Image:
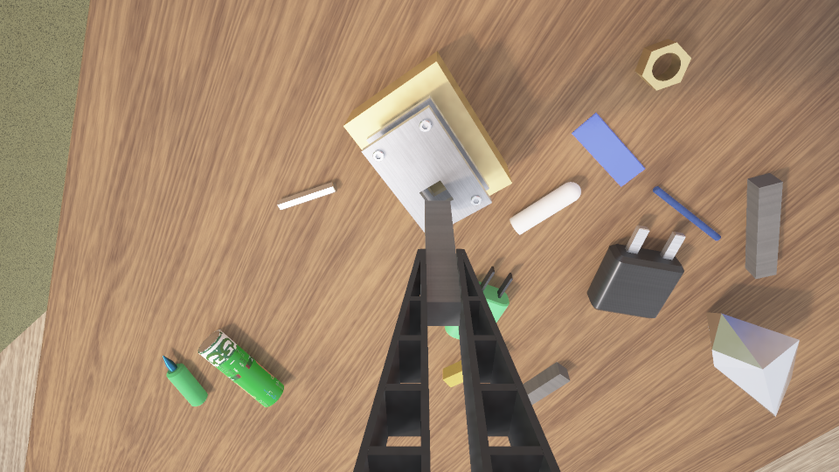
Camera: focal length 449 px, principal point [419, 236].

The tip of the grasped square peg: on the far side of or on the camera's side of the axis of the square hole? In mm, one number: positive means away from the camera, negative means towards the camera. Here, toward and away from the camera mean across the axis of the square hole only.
3.8
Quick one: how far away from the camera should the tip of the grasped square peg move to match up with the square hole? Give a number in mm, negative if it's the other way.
-3.8
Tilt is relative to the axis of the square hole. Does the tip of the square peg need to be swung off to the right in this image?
Yes.
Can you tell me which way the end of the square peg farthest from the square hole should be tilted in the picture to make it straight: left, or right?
Left
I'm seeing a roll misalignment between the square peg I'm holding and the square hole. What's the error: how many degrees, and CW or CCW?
34° CW
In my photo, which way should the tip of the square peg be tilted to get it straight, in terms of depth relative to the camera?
Away from the camera
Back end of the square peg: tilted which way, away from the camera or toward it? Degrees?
Away from the camera, 3°
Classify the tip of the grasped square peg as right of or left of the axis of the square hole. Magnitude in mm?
right, 0.6 mm
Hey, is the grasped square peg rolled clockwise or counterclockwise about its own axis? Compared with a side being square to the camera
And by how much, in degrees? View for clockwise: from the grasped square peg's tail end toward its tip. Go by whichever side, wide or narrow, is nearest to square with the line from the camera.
clockwise, 4 degrees
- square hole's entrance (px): [436, 196]
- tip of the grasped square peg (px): [437, 211]
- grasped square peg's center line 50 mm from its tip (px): [441, 283]
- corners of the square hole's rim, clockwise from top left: [419, 192], [440, 180], [453, 199], [432, 211]
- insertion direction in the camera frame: [0.05, -0.54, 0.84]
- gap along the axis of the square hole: 7.6 mm
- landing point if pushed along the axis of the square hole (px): [437, 203]
